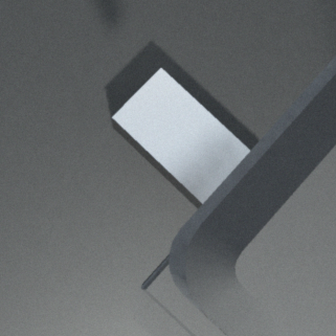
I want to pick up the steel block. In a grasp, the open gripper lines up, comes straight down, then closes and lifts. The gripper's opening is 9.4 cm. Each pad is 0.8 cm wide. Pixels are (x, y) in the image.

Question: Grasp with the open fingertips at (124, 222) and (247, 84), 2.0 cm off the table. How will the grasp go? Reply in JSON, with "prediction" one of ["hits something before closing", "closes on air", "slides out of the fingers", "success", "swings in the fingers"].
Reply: {"prediction": "success"}
